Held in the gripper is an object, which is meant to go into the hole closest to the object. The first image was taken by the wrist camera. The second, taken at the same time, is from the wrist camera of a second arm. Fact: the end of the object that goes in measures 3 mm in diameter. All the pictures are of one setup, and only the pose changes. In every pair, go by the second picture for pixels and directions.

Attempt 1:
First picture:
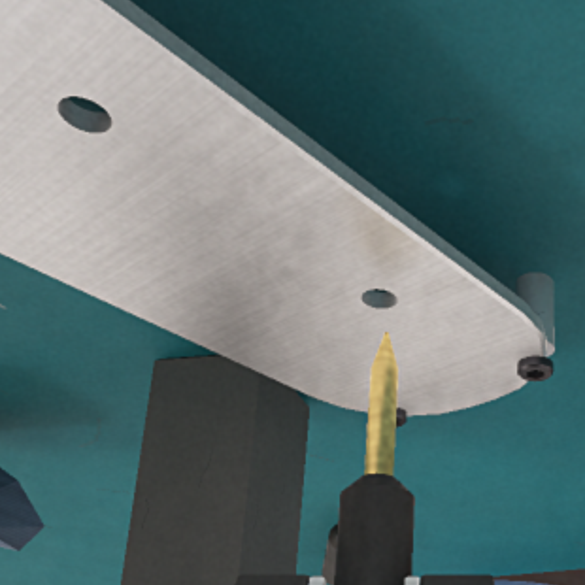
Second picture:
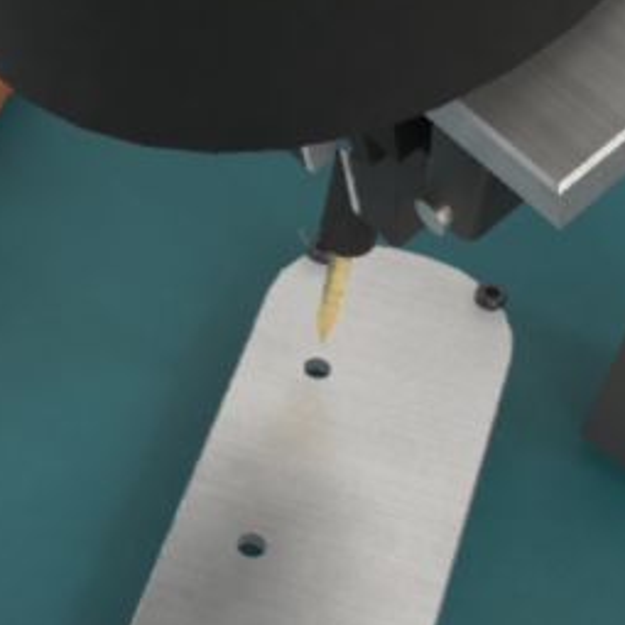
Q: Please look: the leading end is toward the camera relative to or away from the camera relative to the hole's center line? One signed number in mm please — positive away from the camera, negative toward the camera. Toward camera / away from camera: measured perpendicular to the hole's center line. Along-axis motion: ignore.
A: 1
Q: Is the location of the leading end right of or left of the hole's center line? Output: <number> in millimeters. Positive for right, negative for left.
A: 0
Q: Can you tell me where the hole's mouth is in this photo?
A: (317, 368)
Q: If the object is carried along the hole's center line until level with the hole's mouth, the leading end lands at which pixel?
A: (316, 362)

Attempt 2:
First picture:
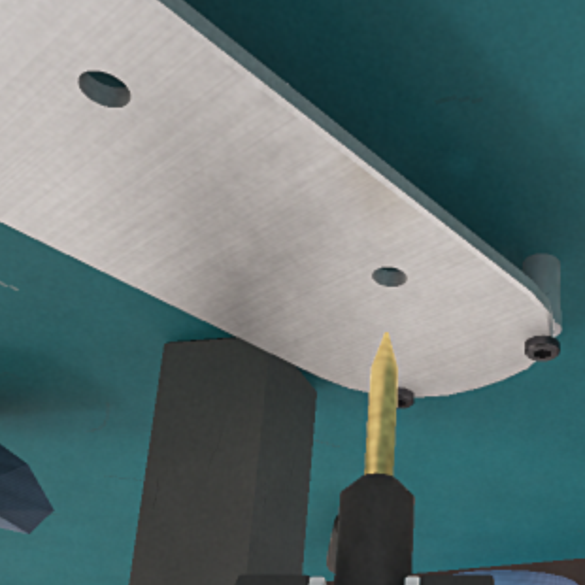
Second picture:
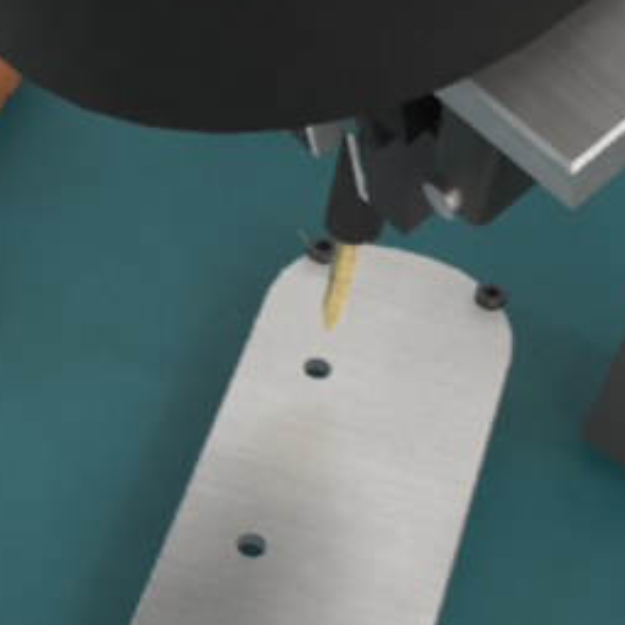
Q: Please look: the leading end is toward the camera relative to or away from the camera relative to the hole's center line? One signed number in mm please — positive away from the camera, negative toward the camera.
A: 0
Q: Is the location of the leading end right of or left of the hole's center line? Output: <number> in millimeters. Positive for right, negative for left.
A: 0
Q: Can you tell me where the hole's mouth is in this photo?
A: (317, 368)
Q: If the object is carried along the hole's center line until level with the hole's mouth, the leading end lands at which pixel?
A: (317, 368)

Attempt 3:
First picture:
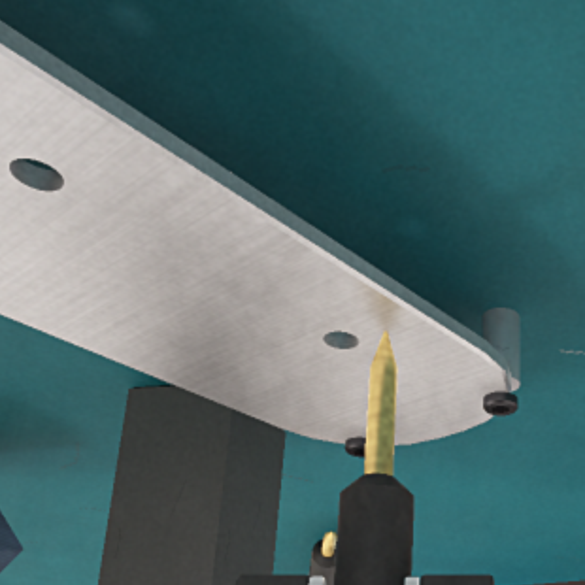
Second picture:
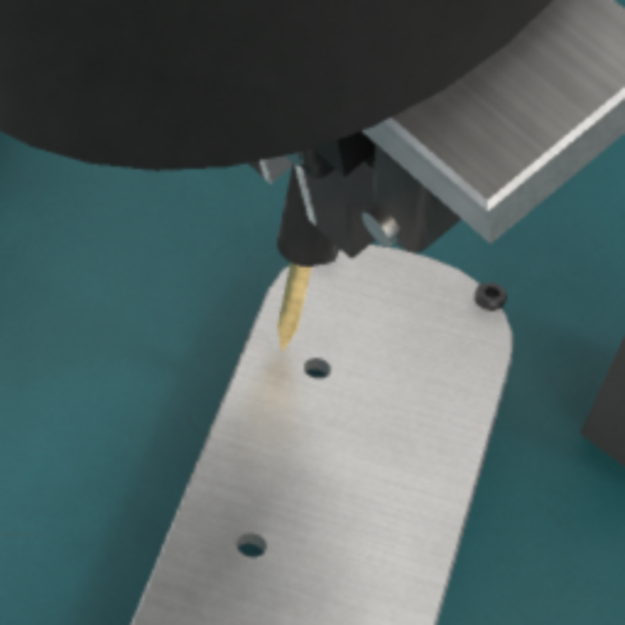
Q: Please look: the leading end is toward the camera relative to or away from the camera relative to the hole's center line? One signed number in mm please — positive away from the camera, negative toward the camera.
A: 2
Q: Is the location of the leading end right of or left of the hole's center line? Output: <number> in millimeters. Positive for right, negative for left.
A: -5
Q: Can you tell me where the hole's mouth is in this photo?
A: (317, 368)
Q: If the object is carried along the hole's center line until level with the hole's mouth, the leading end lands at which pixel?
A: (282, 350)

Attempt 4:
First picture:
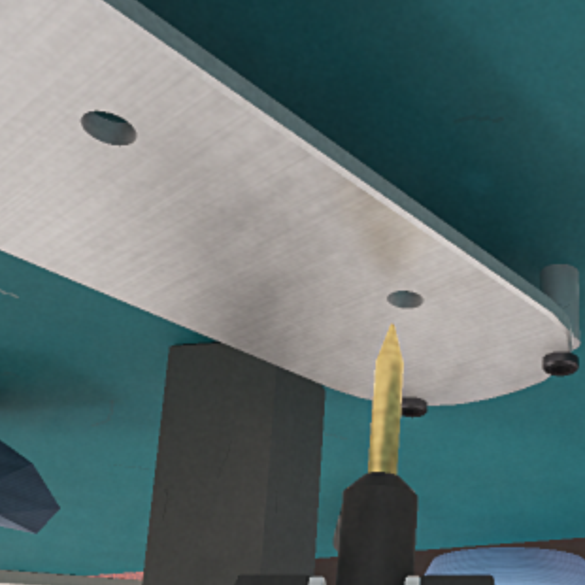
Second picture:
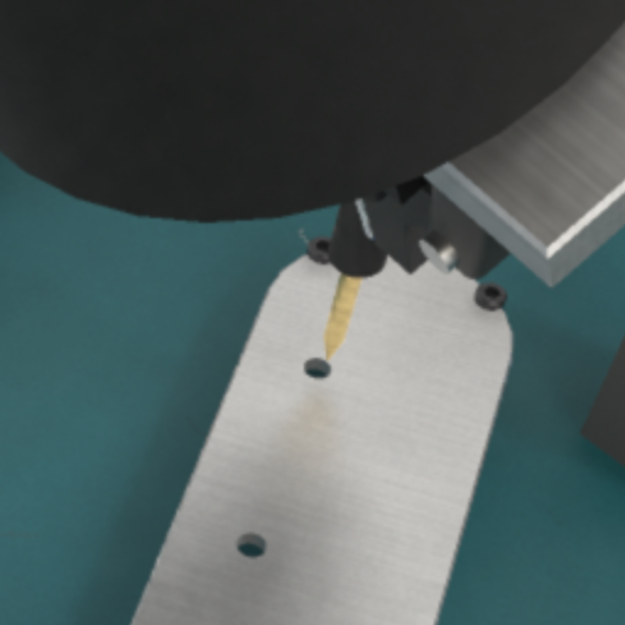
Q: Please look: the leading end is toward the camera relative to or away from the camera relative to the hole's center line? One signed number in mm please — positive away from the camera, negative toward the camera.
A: -1
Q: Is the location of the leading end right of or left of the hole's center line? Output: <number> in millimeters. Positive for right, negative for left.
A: 1
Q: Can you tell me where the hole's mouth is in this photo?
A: (317, 368)
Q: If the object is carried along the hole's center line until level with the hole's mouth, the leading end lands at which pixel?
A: (324, 373)
